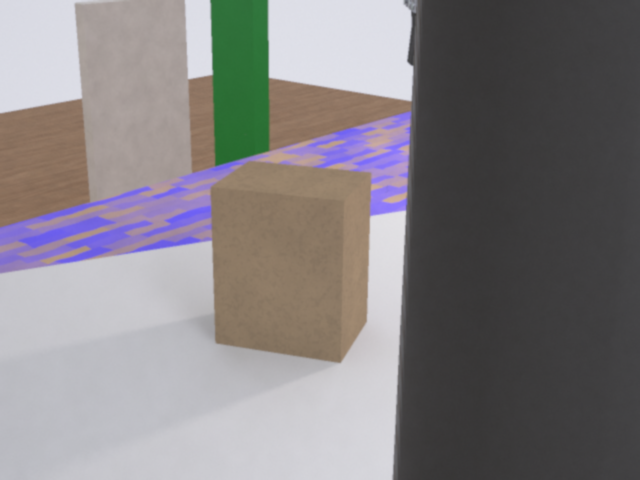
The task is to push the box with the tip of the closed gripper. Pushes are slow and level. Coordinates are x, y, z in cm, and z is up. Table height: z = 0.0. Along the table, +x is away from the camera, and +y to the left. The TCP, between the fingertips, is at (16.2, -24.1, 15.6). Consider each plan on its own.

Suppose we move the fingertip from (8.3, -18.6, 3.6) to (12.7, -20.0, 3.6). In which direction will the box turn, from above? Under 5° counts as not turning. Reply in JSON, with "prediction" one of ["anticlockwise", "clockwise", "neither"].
{"prediction": "anticlockwise"}

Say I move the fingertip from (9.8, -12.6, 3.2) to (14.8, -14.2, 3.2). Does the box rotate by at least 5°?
Yes

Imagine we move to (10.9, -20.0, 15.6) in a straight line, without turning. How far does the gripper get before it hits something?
All the way
